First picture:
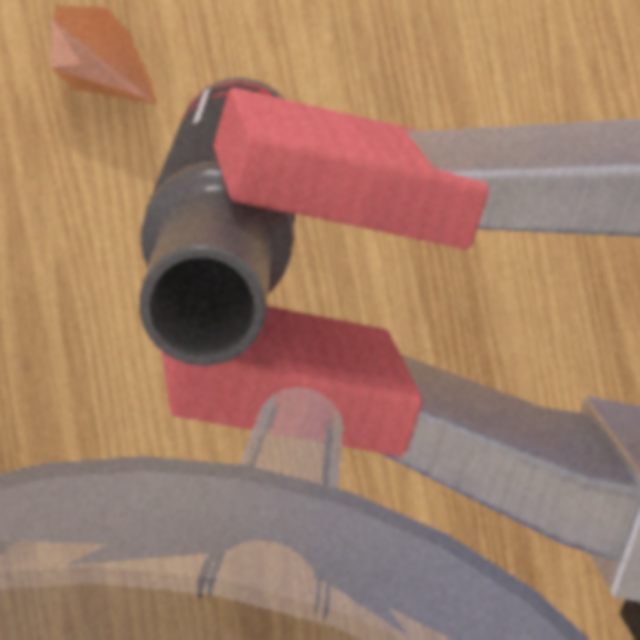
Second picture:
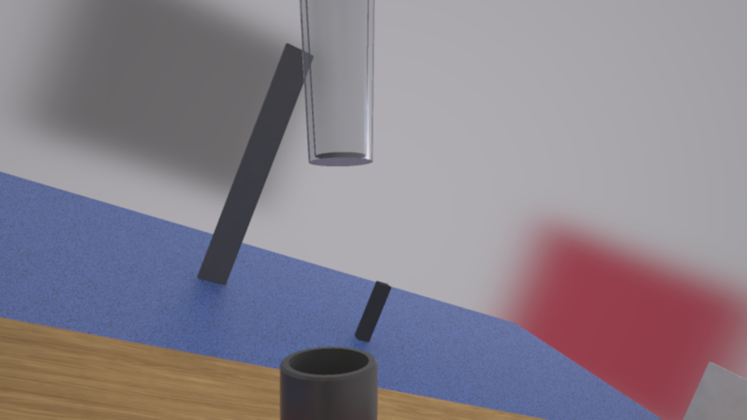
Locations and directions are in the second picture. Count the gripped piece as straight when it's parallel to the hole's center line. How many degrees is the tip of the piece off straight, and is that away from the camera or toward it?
5°, toward the camera
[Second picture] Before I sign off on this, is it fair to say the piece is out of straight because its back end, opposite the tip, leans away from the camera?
Yes
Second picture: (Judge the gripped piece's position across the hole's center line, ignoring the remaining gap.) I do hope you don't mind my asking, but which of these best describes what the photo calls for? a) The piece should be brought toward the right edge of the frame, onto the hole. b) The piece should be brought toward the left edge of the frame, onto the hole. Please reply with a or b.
b
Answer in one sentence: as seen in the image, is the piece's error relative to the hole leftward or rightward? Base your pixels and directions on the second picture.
Its error is rightward.
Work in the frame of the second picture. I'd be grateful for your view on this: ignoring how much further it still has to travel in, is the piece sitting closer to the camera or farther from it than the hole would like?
closer
